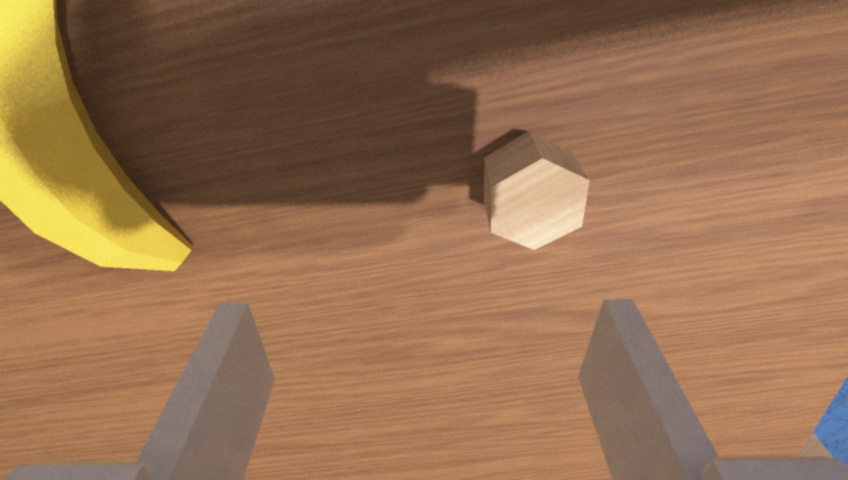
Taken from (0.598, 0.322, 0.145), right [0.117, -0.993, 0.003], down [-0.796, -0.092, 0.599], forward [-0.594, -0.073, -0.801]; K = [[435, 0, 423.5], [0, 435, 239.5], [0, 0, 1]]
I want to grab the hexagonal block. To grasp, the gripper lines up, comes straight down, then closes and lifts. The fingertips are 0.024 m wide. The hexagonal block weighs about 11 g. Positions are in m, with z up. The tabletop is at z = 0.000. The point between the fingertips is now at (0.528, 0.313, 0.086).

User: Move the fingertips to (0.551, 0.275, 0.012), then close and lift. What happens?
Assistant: A finger catches its edge, and pushes it aside.

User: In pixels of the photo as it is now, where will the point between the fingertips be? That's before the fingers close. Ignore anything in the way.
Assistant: (552, 120)

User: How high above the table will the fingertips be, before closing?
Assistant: 0.012 m

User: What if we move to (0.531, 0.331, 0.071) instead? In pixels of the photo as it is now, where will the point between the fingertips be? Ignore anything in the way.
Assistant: (349, 272)

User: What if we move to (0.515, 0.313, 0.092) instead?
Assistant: (418, 403)

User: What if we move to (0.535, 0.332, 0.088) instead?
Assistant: (335, 320)

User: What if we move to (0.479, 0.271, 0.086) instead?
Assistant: (555, 465)
